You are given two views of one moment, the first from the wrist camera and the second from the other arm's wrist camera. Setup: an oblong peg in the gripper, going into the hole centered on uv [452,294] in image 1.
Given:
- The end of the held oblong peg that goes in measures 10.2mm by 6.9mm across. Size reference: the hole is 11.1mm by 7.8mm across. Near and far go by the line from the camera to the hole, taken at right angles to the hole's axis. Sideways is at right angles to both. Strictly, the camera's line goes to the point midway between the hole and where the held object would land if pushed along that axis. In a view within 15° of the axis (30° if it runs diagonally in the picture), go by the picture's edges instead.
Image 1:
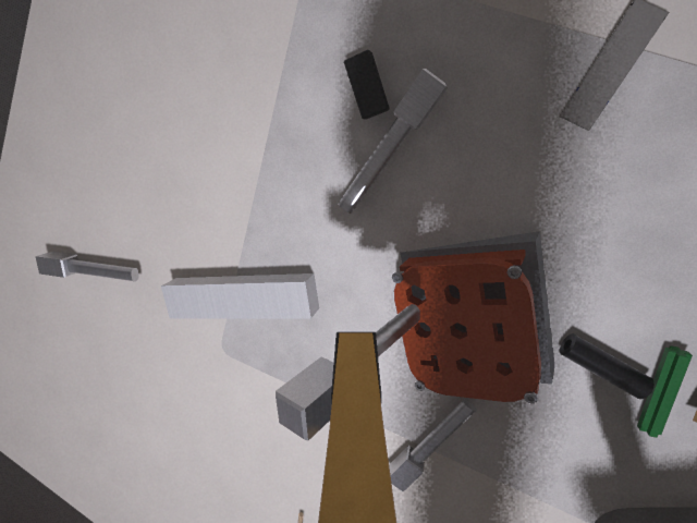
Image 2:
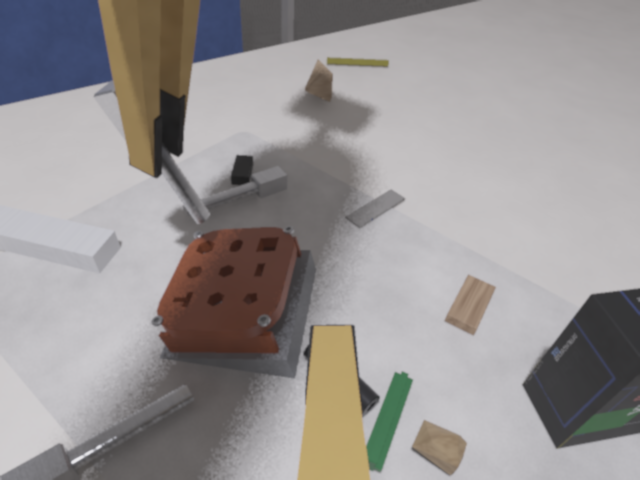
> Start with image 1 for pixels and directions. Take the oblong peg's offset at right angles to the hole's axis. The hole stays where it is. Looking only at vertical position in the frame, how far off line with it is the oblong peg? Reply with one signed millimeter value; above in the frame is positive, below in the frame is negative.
-3.2 mm
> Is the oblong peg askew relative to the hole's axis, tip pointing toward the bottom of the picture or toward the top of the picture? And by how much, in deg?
2.6° up
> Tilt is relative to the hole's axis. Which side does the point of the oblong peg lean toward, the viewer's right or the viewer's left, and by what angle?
The viewer's right, 9.2°
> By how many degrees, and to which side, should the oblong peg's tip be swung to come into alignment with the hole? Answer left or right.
9.2 degrees, left
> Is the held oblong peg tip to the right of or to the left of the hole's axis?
Left
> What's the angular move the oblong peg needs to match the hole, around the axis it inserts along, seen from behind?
13.9 degrees counterclockwise
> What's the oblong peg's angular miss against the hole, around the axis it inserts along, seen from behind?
13.9 degrees clockwise
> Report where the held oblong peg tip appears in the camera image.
(413, 313)
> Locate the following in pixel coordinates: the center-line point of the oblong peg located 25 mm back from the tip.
(385, 337)
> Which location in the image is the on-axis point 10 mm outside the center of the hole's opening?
(446, 302)
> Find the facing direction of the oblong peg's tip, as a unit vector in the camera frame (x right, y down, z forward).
[0.62, -0.33, 0.71]
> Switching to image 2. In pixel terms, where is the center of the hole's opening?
(236, 245)
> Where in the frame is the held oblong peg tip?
(203, 218)
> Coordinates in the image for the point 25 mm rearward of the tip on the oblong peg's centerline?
(180, 184)
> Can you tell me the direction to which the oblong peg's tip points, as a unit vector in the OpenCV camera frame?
[0.34, 0.70, 0.63]
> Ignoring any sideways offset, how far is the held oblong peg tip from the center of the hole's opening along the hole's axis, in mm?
23.3 mm
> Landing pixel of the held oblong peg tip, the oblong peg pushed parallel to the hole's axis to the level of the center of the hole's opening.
(217, 246)
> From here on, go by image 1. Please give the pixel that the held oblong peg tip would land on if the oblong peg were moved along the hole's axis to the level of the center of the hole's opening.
(429, 295)
